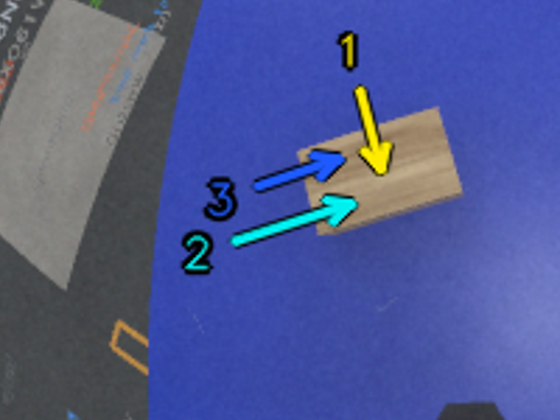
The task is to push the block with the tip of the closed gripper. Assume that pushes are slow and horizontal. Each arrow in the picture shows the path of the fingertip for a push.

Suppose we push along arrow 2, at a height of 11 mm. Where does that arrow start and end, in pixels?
From [235, 241] to [350, 204]

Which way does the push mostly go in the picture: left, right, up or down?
right

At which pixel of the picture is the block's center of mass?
[382, 174]

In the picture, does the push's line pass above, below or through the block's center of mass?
Below it

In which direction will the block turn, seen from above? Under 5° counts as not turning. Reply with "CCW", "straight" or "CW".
CCW
